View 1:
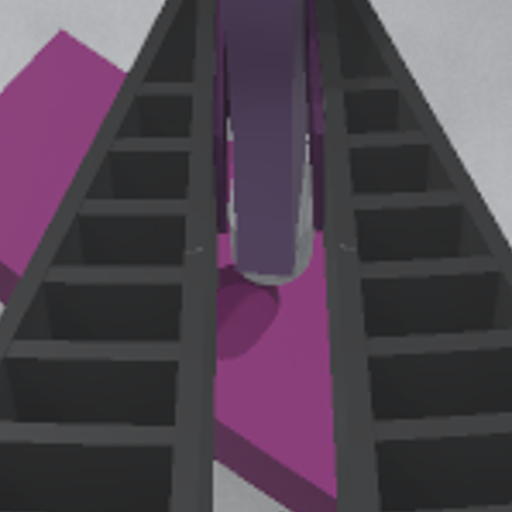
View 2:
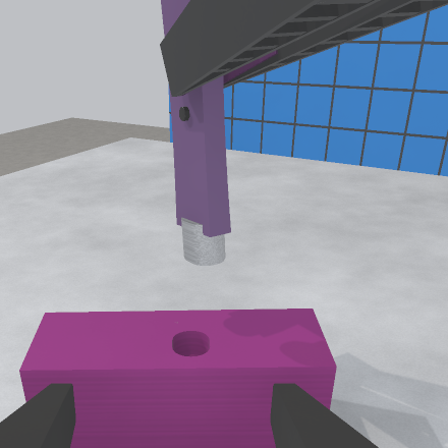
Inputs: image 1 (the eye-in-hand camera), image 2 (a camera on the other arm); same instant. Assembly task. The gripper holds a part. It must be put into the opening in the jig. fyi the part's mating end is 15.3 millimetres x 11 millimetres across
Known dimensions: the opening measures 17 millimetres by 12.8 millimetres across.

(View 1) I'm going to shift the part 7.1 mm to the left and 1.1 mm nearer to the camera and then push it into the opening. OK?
No. Tilt the part's tail end 5.6° nearer to the camera, pivoting on its tip. Turn it 29.8° clockwise, as seen from its tail end. Then make that move, and guide it straight in.
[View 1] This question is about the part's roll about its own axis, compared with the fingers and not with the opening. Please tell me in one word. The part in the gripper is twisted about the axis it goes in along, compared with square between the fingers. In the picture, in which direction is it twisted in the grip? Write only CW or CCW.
CW
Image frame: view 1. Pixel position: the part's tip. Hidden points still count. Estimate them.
(273, 238)
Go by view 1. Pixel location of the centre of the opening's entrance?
(230, 311)
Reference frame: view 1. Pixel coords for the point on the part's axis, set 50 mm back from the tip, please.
(270, 36)
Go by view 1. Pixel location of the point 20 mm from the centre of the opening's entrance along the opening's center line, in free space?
(225, 269)
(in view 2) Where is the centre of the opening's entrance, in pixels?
(190, 343)
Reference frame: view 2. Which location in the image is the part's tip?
(204, 258)
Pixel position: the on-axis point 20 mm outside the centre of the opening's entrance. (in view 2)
(190, 289)
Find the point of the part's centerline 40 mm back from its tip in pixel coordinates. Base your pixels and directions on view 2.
(197, 123)
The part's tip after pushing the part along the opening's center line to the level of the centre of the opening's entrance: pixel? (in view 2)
(204, 334)
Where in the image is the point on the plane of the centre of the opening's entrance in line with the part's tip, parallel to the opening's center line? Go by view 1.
(275, 301)
